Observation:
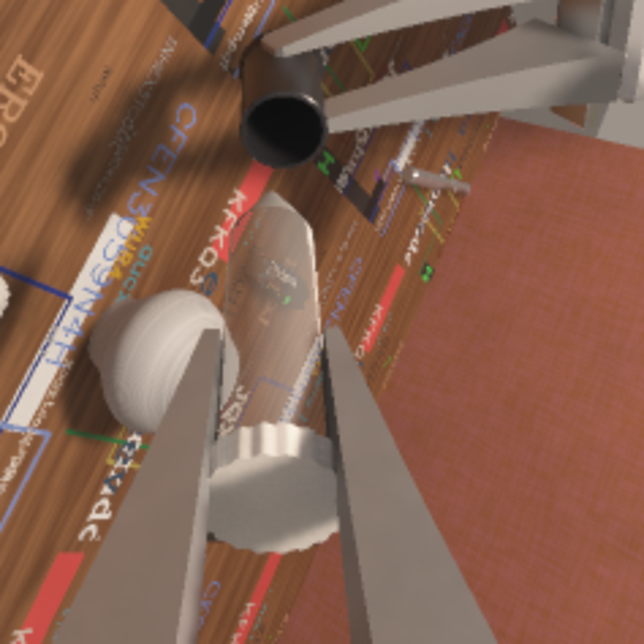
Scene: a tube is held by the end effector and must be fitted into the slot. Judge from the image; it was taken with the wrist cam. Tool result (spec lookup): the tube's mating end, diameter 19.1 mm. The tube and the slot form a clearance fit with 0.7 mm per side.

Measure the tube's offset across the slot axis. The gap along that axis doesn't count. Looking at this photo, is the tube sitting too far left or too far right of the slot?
It's sitting too far left.

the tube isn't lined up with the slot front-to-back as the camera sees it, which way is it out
back, away from the camera

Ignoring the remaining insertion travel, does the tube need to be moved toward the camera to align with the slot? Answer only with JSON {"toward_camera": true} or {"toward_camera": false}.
{"toward_camera": true}

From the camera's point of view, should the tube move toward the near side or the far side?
Toward the near side.
